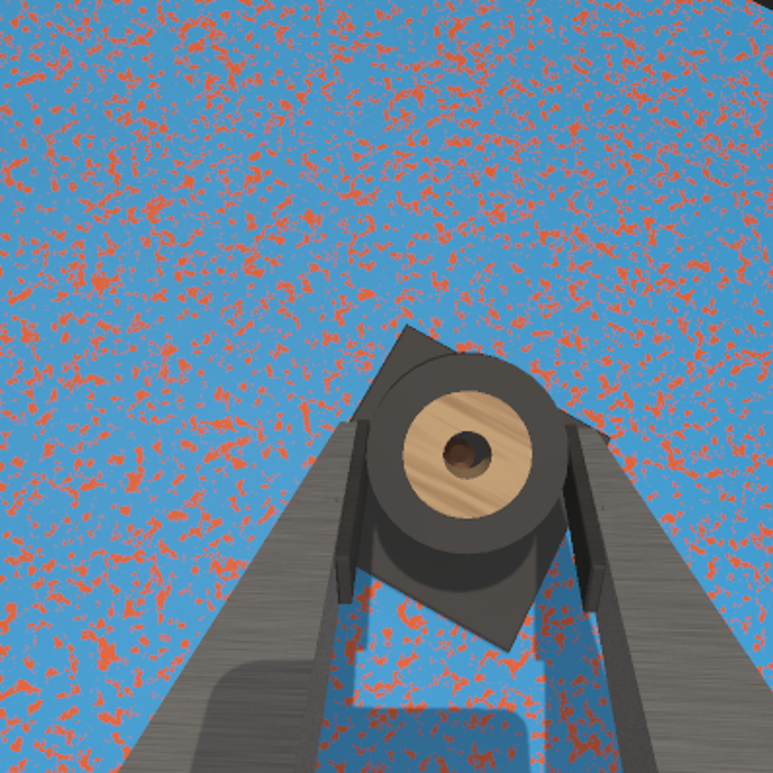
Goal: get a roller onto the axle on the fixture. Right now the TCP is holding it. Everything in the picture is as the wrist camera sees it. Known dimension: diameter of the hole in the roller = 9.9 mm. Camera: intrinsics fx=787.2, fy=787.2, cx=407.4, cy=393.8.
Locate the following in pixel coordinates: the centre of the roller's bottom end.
(464, 446)

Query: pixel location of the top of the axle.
(459, 453)

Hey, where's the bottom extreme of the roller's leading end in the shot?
(463, 539)

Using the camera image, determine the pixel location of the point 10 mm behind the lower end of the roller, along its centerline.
(467, 454)

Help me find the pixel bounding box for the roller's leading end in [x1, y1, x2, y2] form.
[370, 352, 558, 538]

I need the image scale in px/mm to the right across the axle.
4.4

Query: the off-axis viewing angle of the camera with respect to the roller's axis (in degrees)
10

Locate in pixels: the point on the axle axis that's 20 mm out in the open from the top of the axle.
(476, 435)

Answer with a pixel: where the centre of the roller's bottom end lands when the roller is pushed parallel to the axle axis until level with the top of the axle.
(458, 453)

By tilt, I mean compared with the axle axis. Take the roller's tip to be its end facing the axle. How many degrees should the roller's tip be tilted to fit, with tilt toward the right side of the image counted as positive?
-7°

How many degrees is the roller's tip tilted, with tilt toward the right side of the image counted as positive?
7°

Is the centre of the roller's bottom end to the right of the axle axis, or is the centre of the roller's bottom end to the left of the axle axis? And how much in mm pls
0.2 mm left

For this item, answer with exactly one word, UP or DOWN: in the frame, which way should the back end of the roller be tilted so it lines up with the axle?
UP
